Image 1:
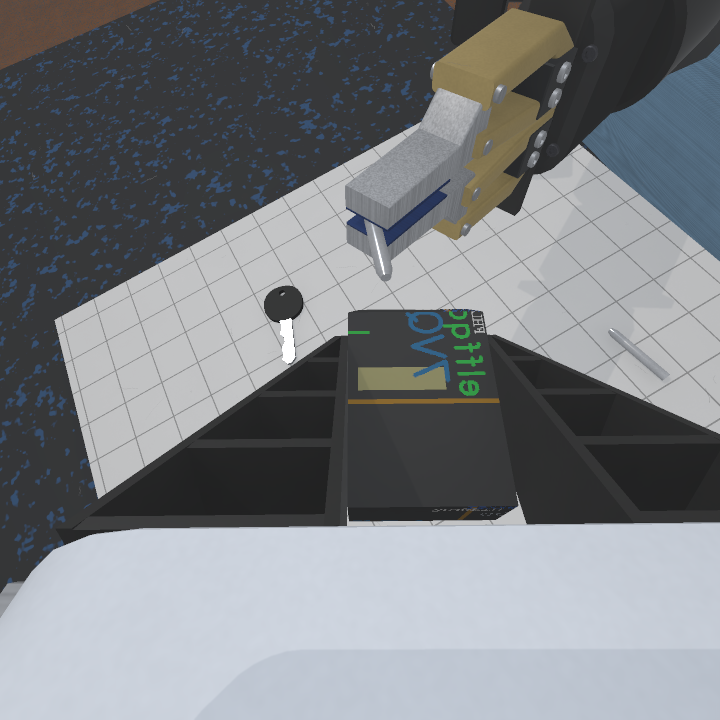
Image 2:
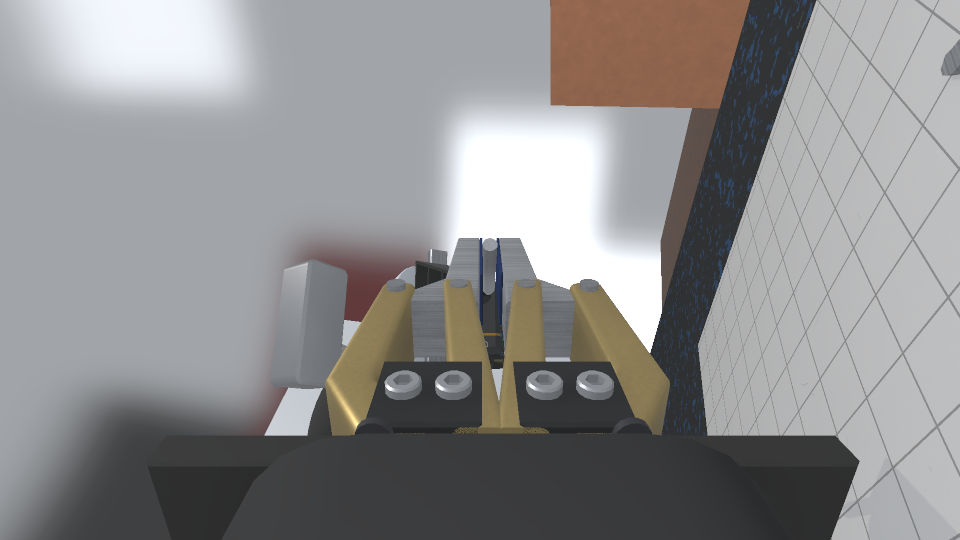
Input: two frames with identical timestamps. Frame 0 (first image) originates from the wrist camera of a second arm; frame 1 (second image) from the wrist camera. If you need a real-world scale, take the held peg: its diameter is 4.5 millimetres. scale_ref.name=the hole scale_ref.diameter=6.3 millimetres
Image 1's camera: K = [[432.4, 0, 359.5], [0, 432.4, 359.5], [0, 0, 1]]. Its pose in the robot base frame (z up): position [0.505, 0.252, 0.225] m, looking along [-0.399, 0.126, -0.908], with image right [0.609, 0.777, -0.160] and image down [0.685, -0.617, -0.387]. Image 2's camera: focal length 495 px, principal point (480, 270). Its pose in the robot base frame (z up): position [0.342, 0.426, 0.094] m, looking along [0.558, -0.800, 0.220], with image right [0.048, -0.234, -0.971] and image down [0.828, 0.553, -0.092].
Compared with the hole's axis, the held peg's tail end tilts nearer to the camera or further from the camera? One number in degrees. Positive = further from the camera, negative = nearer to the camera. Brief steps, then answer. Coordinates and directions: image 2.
Tip at (488, 291)
30 mm back along its center line: (489, 251)
If it were straight, that would be at (482, 263)
The difference has a component of 10.5 px further from the camera
At about 3.03 px/mm, that's 10.5 / 3.03 = 3.5 mm
Its tail end leans asin(3.5 / 30) = 7° that way, so its tip points nearer to the camera
Answer: 7
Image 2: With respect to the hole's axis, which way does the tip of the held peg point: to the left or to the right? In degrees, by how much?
Left, 6°
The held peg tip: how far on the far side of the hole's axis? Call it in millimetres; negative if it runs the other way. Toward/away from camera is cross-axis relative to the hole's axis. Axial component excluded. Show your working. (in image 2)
Image 2: tip at (488, 291), hole at (482, 296)
Image 1: tip at (386, 277), hole at (377, 321)
Let g be the gap along the axis, d the offset away from image 2's camera, and s the offset to the right in image 2
s ≈ 2.4 mm
In image 2 it looks 1.3 mm out along the axis: 0.28 g + 0.96 d - 0.02 s = 1.3
In image 1 it looks 11.2 mm out along the axis: 0.82 g + 0.14 d - 0.55 s = 11.2
Solving: g = 15.8 mm, d = -3.2 mm
Answer: -3.2
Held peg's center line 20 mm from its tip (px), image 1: (373, 227)
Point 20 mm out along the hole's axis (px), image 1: (375, 257)
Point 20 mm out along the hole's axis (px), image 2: (479, 280)
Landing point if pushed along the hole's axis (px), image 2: (490, 302)
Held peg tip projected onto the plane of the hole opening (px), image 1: (388, 328)
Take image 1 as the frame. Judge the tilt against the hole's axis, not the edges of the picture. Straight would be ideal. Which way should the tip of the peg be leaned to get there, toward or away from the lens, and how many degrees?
Away from the lens, 4°
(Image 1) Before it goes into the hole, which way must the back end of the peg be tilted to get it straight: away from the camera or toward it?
The back end must be tilted 4° toward the camera.
